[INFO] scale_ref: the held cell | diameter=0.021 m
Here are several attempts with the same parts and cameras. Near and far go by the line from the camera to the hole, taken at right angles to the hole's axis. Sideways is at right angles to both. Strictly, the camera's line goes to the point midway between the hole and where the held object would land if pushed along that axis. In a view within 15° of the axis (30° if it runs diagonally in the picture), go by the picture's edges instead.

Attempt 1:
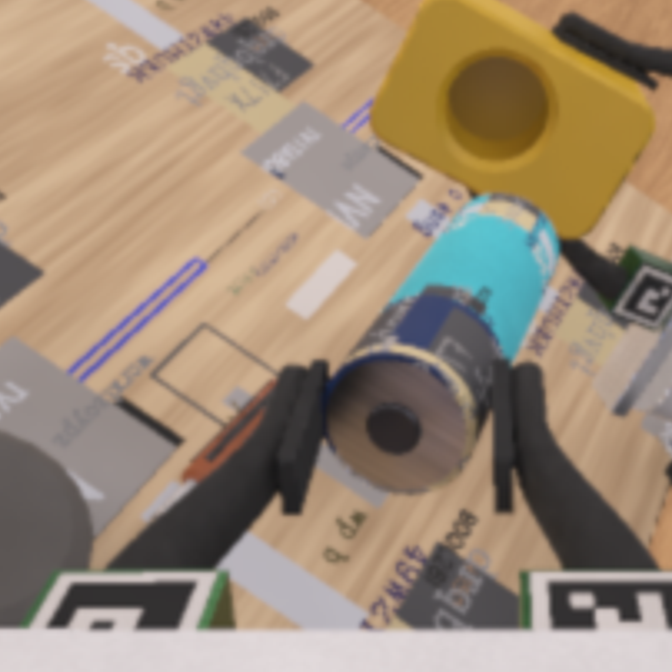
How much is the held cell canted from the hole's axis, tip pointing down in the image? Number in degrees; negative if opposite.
-1
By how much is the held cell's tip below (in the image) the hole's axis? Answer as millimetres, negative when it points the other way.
+14
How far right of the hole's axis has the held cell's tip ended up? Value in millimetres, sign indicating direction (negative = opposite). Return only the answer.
+1
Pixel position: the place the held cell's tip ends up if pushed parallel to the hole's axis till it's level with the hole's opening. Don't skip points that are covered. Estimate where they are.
x=500, y=174

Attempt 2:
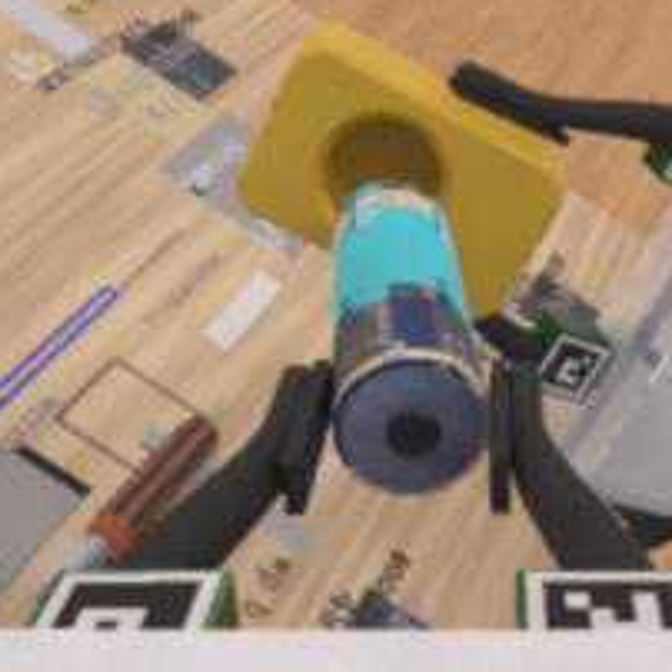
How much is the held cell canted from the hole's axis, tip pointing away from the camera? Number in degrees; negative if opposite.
-1
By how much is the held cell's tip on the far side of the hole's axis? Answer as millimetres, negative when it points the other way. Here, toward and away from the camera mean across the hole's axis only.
+6
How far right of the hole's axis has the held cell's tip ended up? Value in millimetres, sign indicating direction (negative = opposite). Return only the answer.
+3
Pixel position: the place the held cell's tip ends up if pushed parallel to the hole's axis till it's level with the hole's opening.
x=393, y=212

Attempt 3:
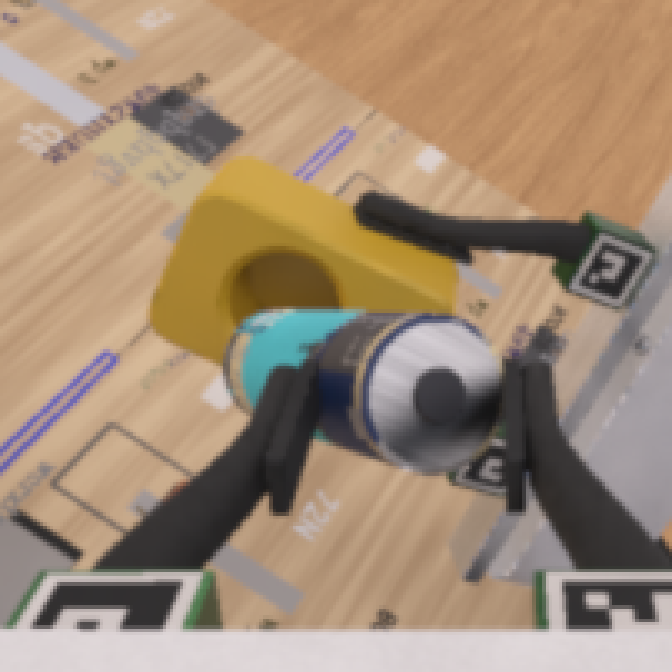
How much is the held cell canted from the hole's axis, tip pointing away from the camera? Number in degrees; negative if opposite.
+31
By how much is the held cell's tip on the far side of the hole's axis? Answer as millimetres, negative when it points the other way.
0
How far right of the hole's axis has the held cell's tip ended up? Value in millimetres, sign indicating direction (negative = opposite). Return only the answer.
+4
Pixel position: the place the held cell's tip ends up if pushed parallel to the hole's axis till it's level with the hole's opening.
x=298, y=317
